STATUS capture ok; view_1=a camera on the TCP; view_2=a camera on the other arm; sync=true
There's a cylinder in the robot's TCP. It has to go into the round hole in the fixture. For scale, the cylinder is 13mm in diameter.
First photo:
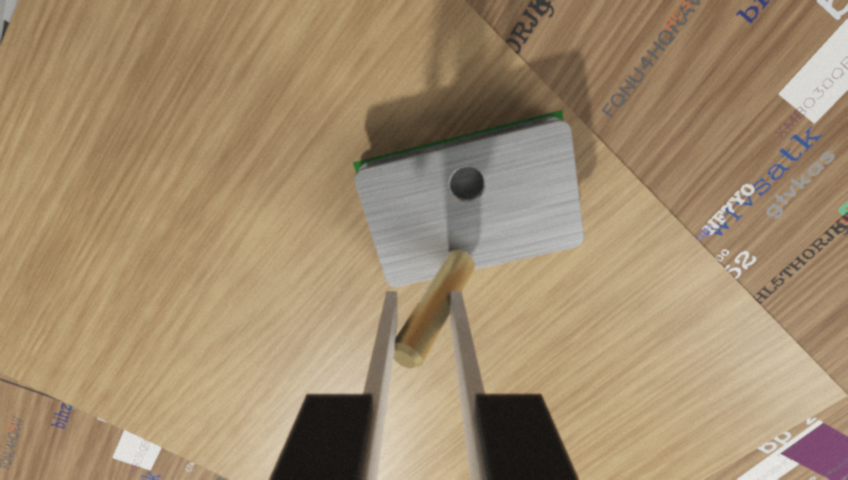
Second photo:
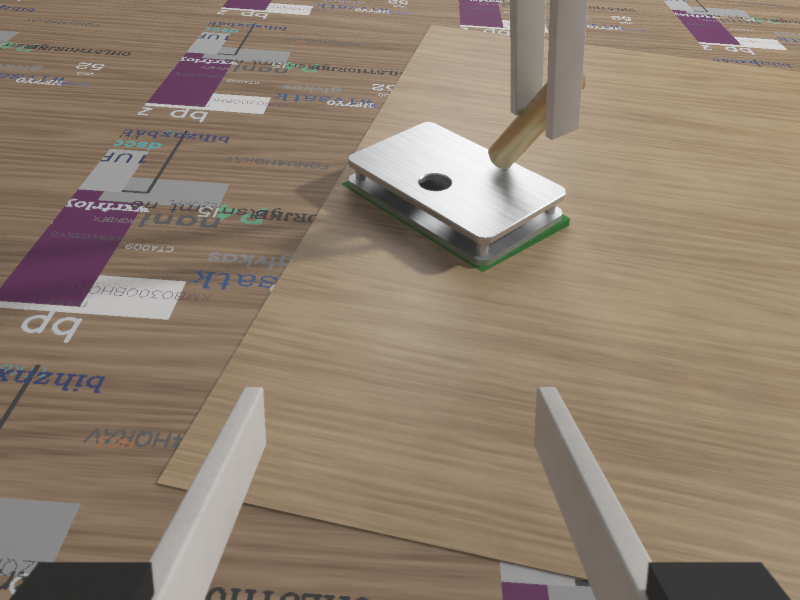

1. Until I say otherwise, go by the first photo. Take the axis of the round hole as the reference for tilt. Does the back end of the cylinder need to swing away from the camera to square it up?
No

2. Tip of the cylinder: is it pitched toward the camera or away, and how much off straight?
Toward, 11.8°

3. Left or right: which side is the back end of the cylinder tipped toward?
Left

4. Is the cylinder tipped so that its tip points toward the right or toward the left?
Its tip points toward the right.

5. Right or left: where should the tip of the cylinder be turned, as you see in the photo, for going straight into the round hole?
left

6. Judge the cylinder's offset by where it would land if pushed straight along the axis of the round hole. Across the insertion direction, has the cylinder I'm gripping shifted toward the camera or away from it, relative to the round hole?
It has shifted away from the camera.

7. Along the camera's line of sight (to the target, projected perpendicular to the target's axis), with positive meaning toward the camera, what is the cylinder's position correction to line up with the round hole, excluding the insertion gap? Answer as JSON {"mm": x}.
{"mm": 31.1}

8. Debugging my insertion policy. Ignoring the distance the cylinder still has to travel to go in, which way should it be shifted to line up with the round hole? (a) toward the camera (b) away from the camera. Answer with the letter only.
a

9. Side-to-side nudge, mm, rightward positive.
9.6 mm
